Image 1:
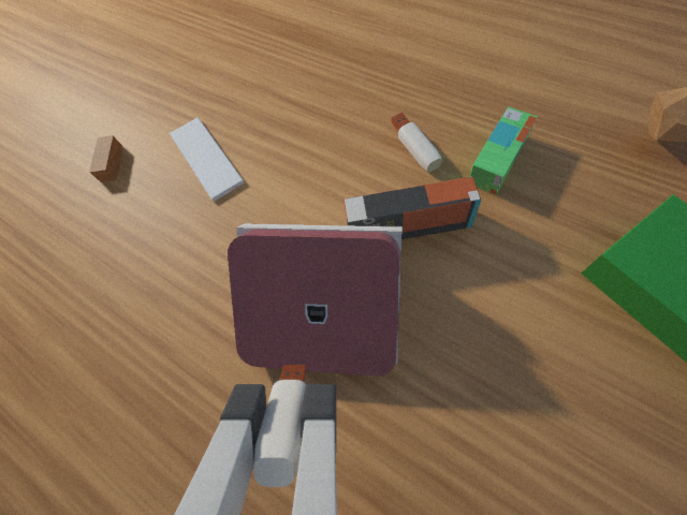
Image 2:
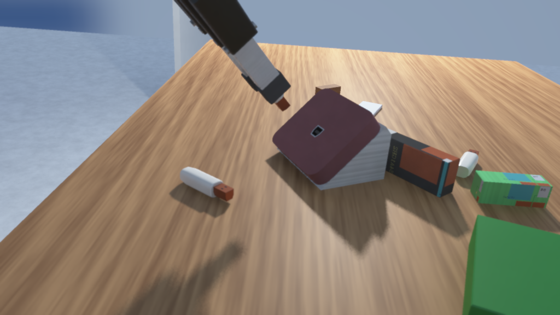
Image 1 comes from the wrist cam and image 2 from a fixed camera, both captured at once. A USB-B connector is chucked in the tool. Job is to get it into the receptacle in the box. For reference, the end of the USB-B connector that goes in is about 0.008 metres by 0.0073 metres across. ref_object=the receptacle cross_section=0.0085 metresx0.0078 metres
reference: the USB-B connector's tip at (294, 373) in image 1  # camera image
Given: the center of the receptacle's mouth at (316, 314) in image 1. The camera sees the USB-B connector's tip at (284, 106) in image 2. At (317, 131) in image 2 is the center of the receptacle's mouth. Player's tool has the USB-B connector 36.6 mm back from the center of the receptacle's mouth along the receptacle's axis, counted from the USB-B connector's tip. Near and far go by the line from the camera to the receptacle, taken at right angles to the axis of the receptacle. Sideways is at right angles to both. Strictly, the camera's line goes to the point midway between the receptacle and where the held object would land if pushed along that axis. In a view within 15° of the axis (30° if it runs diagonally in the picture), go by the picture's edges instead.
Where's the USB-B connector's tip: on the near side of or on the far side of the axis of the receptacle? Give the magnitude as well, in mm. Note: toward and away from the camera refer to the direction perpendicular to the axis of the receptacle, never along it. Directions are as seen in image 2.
Near side, 0.7 mm
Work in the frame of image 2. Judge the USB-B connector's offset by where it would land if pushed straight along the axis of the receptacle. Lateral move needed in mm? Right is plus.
7.3 mm
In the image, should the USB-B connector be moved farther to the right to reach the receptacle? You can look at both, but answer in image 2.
Yes
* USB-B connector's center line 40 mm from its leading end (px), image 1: (277, 457)
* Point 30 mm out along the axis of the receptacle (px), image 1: (299, 346)
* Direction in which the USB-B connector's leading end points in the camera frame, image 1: [0.00, -0.28, 0.96]
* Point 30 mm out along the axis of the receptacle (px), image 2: (296, 106)
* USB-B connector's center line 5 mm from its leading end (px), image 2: (281, 102)
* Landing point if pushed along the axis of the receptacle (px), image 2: (310, 137)
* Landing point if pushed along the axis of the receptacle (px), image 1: (316, 328)
